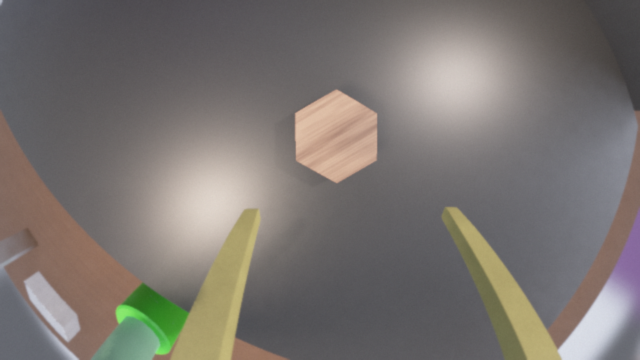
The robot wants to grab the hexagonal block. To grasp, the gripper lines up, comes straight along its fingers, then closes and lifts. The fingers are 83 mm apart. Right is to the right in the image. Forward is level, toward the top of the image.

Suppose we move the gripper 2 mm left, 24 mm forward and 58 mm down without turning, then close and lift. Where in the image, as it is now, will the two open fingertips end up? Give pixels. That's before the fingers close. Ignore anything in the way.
(274, 146) and (401, 148)

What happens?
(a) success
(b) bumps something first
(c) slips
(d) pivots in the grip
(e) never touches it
e

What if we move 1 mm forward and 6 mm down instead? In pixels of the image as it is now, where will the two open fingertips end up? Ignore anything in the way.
(262, 206) and (437, 205)

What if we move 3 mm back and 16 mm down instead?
(267, 208) and (428, 207)

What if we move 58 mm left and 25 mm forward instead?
(145, 158) and (319, 155)

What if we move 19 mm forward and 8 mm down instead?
(261, 165) and (439, 167)

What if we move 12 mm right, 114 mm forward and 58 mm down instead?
(297, 14) and (417, 24)

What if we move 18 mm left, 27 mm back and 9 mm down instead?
(234, 255) and (395, 256)

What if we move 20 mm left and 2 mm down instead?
(218, 210) and (402, 212)

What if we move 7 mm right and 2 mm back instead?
(276, 217) and (454, 214)
